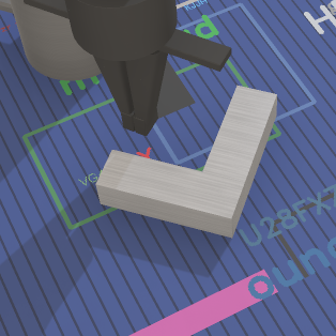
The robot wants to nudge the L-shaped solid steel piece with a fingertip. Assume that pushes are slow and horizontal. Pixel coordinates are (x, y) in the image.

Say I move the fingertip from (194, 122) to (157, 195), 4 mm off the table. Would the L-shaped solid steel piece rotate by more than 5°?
Yes.
